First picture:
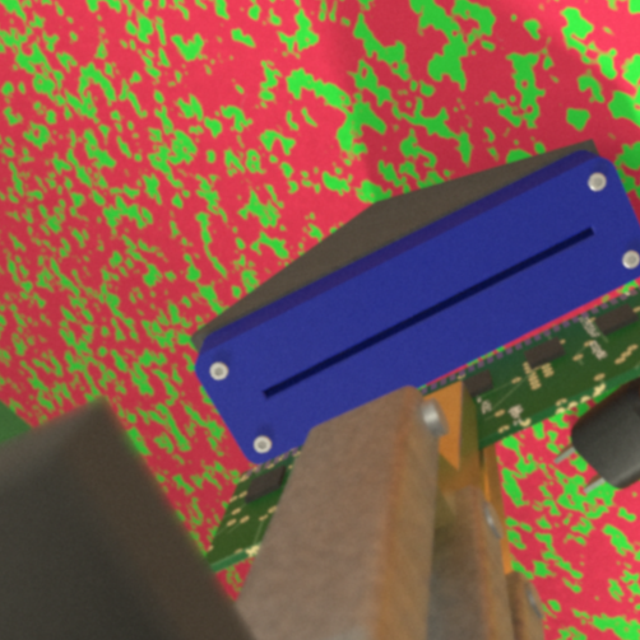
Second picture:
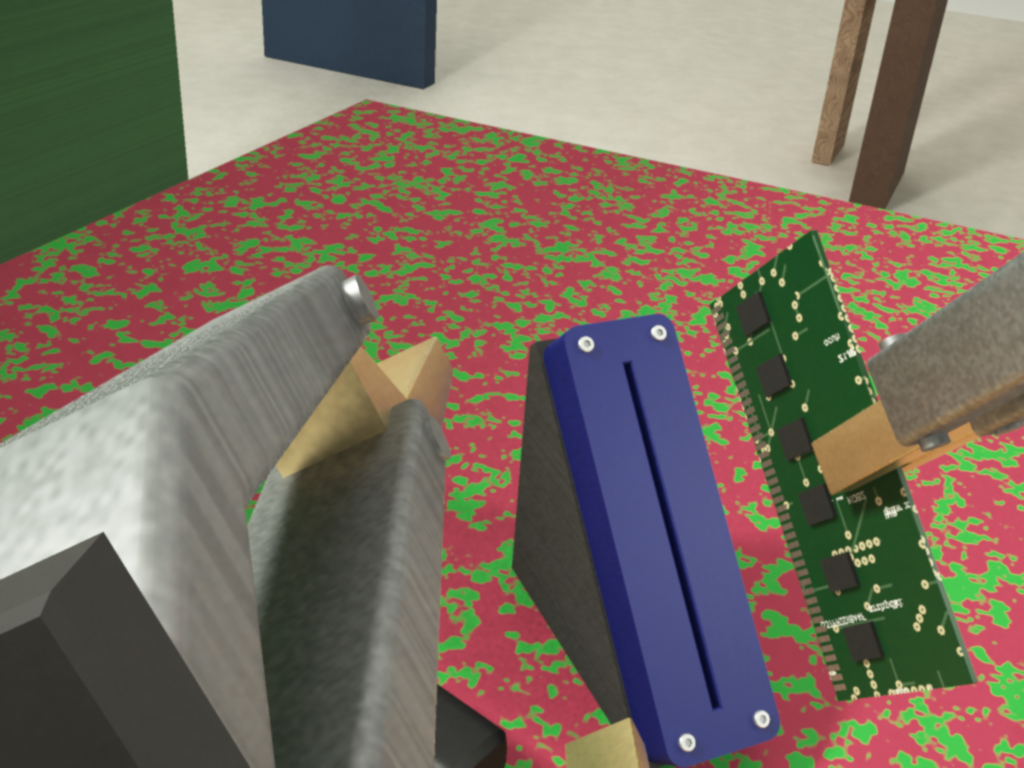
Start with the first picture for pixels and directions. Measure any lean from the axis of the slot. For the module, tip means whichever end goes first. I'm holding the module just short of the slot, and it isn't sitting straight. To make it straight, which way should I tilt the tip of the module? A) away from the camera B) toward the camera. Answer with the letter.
B

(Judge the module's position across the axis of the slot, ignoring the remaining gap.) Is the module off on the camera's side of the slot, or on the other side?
the camera's side

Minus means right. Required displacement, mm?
-2 mm

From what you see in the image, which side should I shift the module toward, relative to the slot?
The right

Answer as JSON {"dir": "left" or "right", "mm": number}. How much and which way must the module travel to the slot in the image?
{"dir": "right", "mm": 2}

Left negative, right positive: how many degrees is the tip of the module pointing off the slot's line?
5°

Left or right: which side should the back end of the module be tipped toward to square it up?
Right
